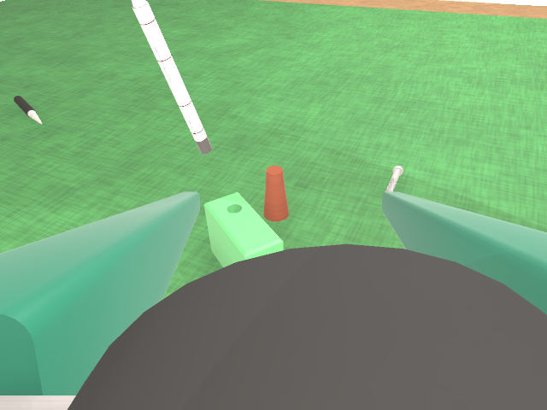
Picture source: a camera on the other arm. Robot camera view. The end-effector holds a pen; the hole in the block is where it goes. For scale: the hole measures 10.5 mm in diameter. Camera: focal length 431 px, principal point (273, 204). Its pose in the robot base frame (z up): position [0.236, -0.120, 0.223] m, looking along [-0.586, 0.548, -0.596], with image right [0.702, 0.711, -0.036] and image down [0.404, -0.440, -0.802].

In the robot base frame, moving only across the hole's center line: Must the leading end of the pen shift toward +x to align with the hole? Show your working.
Move to the right ≈ 13.5 mm, along [0.57, 0.82, 0.00]
Move away from the viewer ≈ -28.4 mm, along [-0.82, 0.57, 0.00]
x: 13.5 × 0.57 + -28.4 × -0.82 = 31.0 mm
Answer: yes

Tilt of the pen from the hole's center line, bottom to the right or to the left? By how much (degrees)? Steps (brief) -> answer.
Bottom at (206, 150)
50 mm back along its center line: (178, 89)
If it were straight, that would be at (196, 80)
The difference has a component of 18.5 px to the left
At about 1.65 px/mm, that's 18.5 / 1.65 = 11.2 mm
Its rear end leans asin(11.2 / 50) = 13° that way, so its bottom points to the right
Answer: right, 13°

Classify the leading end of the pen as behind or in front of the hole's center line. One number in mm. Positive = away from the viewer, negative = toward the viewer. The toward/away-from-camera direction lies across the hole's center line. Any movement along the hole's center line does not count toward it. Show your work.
Bottom at (206, 150), hole at (234, 208)
Gap along the axis ≈ 31.0 mm
Pushed straight in, it lands at (212, 187)
Its miss has a component of 23.0 px away from the viewer
Scale that way ≈ 0.81 px/mm
Offset = 23.0 / 0.81 = 28.4 mm
Answer: 28.4

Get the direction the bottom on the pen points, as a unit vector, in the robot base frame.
[0.01, 0.27, -0.96]

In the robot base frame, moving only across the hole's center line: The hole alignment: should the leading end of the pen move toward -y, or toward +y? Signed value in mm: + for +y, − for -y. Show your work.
Move to the right ≈ 13.5 mm, along [0.57, 0.82, 0.00]
Move away from the viewer ≈ -28.4 mm, along [-0.82, 0.57, 0.00]
y: 13.5 × 0.82 + -28.4 × 0.57 = -5.1 mm
Answer: -5.1

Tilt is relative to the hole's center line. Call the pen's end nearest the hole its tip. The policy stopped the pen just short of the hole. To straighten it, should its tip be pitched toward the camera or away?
Its tip should be pitched toward the camera.

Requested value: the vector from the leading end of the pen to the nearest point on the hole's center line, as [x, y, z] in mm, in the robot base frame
[31.0, -5.1, 0.0]

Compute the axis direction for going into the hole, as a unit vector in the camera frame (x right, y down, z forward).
[0.04, 0.80, 0.60]

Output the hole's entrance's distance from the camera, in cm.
29.6 cm
